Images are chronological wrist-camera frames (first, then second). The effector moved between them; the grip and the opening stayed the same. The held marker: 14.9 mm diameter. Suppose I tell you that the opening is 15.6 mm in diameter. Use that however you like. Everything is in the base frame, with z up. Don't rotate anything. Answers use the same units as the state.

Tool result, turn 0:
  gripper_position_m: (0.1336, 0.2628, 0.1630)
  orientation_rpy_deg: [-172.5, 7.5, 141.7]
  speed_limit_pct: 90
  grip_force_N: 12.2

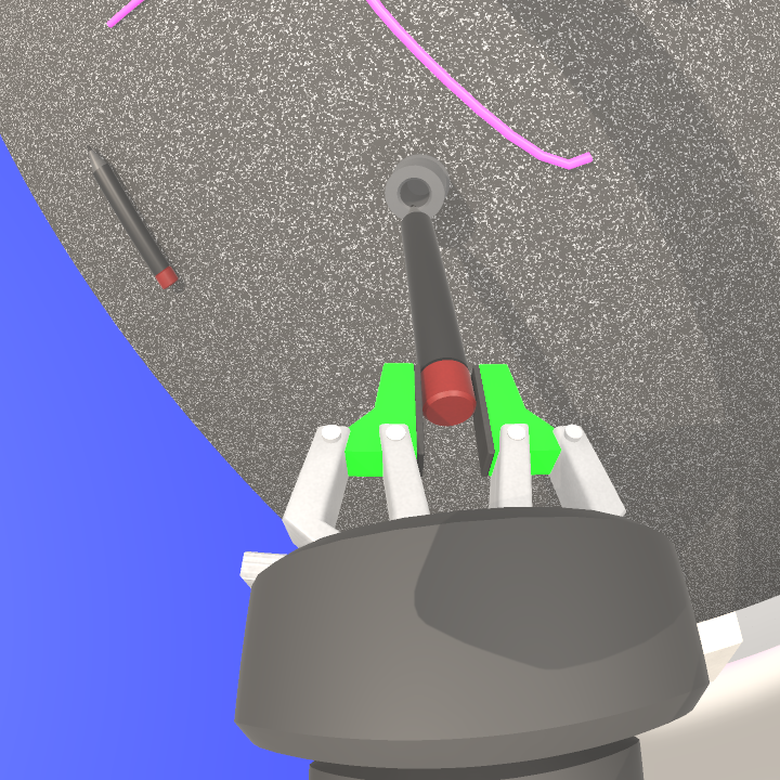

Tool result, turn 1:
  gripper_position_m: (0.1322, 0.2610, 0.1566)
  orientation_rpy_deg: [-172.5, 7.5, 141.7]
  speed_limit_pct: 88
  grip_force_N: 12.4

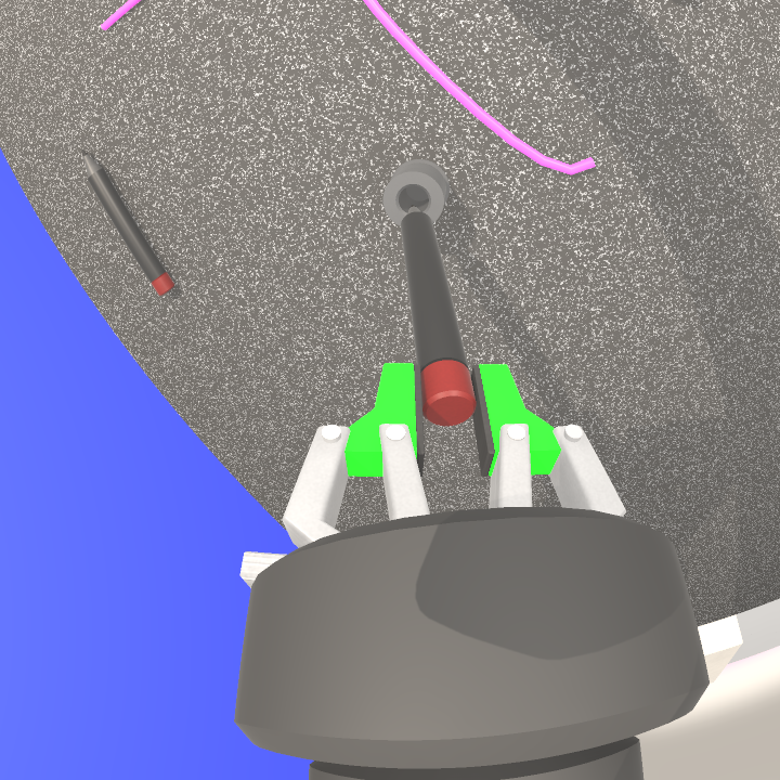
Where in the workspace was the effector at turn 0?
(0.1336, 0.2628, 0.1630)

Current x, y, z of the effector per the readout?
(0.1322, 0.2610, 0.1566)
